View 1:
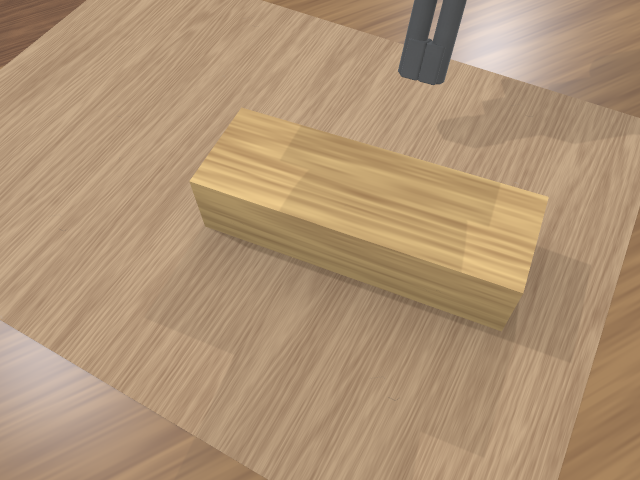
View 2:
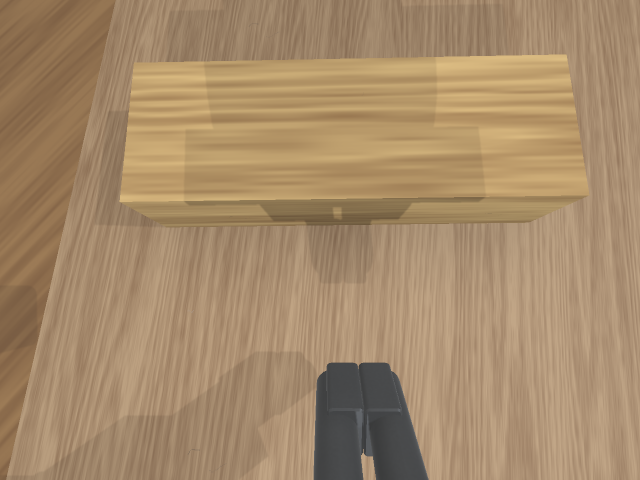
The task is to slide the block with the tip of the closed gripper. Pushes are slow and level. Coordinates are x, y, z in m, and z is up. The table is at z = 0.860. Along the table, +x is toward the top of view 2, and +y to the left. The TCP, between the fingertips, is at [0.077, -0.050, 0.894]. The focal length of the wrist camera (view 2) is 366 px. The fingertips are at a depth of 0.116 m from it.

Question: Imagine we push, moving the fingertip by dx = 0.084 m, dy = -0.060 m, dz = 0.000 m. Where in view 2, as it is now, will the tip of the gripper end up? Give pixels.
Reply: [519, 136]

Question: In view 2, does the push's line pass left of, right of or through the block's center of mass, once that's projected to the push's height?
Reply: Right of it

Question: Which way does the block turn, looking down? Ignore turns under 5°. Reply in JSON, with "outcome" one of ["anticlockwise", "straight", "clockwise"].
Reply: {"outcome": "anticlockwise"}

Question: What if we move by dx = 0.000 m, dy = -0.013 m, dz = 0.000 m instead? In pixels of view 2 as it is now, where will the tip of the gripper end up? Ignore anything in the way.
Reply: [400, 383]

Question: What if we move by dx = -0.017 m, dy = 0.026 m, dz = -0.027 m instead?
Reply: [284, 417]

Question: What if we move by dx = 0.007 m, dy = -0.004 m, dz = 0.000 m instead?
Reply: [368, 359]

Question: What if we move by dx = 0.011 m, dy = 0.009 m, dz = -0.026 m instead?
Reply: [328, 342]
